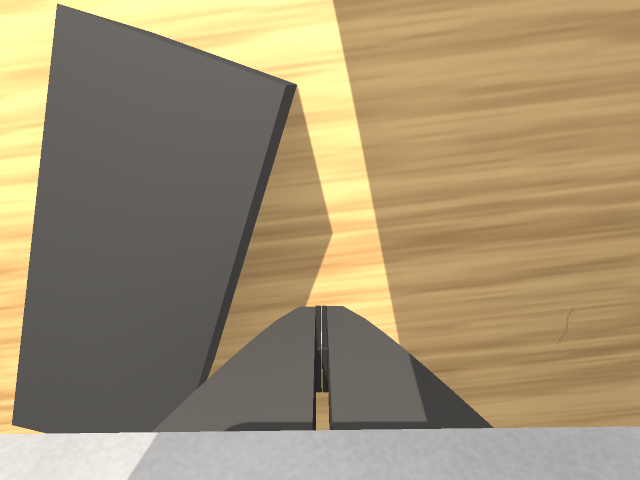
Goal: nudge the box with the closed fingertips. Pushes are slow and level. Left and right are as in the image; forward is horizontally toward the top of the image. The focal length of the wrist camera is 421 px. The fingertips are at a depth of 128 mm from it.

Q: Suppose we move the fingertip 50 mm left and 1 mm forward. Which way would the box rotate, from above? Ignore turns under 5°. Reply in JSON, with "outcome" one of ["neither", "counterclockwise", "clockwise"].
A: {"outcome": "clockwise"}

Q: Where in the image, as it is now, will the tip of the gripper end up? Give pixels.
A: (156, 322)

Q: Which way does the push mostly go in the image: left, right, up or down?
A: left

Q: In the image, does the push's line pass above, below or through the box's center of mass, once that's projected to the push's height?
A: Below it

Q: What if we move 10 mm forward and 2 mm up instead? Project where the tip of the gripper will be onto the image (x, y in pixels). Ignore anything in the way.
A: (321, 299)

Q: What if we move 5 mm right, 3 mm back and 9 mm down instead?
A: (337, 317)

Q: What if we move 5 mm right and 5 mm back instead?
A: (338, 338)
